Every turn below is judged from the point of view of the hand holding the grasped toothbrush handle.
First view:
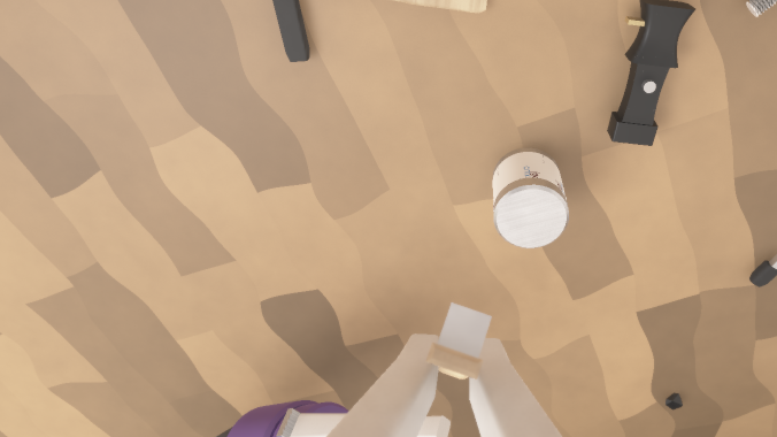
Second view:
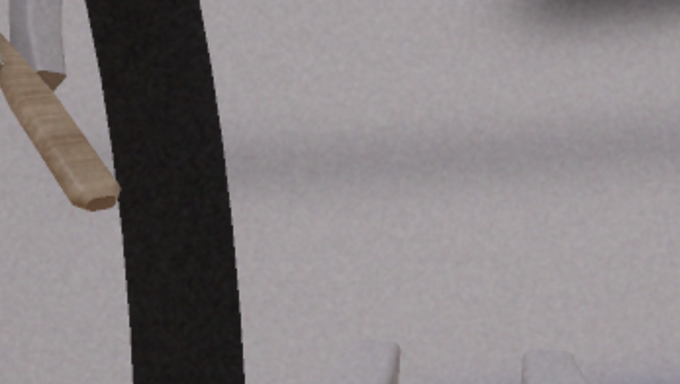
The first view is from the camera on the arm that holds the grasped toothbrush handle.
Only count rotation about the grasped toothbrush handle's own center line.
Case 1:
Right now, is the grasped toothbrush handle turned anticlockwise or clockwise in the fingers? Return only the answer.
clockwise
